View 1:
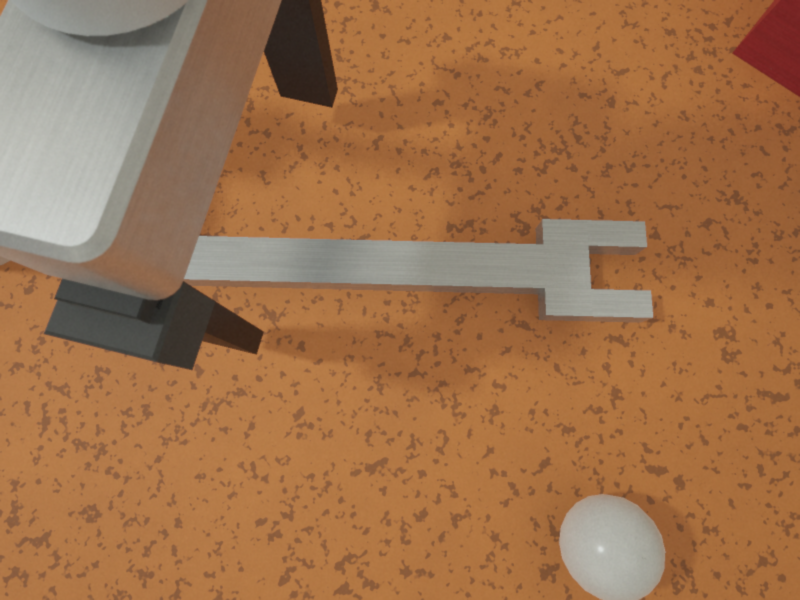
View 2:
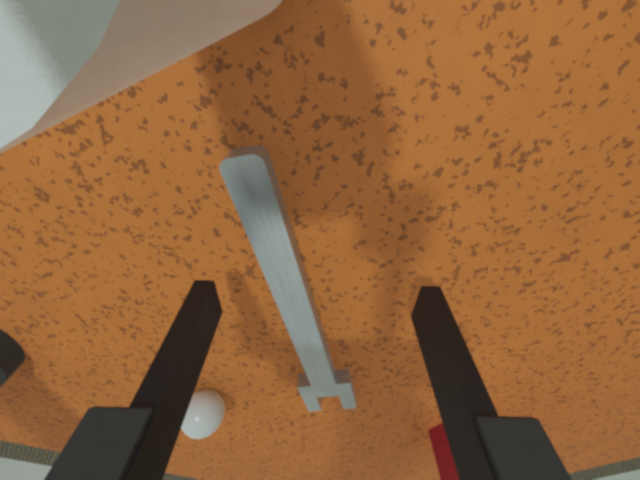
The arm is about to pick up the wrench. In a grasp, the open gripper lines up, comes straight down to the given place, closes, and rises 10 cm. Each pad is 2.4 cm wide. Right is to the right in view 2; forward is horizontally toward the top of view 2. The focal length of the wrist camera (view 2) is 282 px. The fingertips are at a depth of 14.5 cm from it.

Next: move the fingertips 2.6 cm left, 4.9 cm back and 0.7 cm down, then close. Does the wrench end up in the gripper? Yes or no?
No

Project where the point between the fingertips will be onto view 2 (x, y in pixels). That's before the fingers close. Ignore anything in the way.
(277, 342)

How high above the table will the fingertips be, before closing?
1.8 cm
